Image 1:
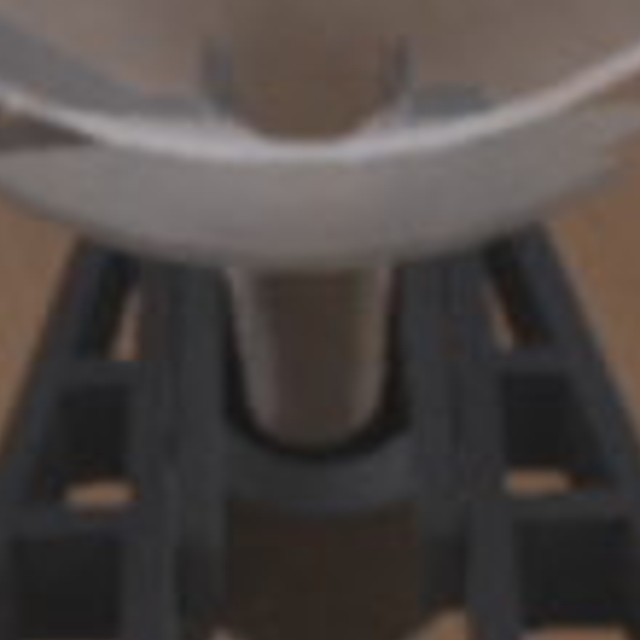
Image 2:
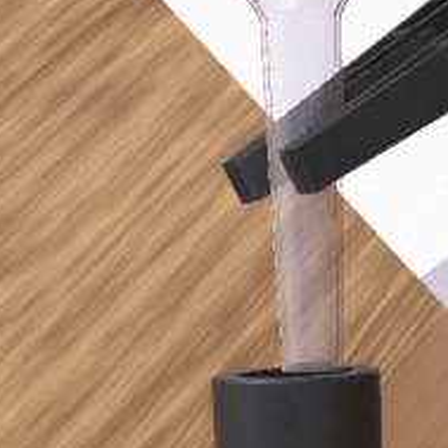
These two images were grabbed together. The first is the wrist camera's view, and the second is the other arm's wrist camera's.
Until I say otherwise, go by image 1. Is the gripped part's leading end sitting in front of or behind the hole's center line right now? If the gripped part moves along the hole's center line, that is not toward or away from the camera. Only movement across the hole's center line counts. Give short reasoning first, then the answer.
Image 1: tip at [313, 384], hole at [320, 348]
Image 2: tip at [313, 369], hole at [295, 372]
Let g be the gap along the axis, d the offset away from image 1's camera, and s the offset to the right in image 1
s ≈ -0.5 mm
In image 1 it looks -2.4 mm out along the axis: 0.38 g + 0.93 d = -2.4
In image 2 it looks 0.2 mm out along the axis: 1.0 g - 0.04 d + 0.07 s = 0.2
Solving: g = 0.1 mm, d = -2.6 mm
Answer: in front
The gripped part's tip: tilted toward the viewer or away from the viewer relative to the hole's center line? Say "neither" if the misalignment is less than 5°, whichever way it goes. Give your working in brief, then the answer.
Tip at [313, 384]
30 mm back along its center line: [307, 193]
If it were straight, that would be at [309, 193]
The difference has a component of 0.0 px away from the viewer
At about 15.96 px/mm, that's 0.0 / 15.96 = 0.0 mm
Its back end leans asin(0.0 / 30) = 0° that way
Answer: neither
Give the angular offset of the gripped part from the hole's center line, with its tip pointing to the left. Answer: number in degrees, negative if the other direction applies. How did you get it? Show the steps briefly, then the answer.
Tip at [313, 384]
30 mm back along its center line: [307, 193]
If it were straight, that would be at [309, 193]
The difference has a component of 1.5 px to the left
At about 17.58 px/mm, that's 1.5 / 17.58 = 0.1 mm
Its back end leans asin(0.1 / 30) = 0° that way
Answer: 0
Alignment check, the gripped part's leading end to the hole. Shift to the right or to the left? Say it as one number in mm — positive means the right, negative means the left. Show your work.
Tip at [313, 384], hole at [320, 348]
Gap along the axis ≈ 0.2 mm
Pushed straight in, it lands at [313, 385]
Its miss has a component of 8.0 px to the left
Scale that way ≈ 15.02 px/mm
Offset = 8.0 / 15.02 = 0.5 mm
Answer: 0.5
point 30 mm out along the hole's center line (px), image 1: [317, 152]
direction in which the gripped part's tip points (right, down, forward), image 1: [0.04, 0.36, 0.93]
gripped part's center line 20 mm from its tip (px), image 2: [307, 220]
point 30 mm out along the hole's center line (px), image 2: [285, 144]
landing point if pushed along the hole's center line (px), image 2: [313, 370]
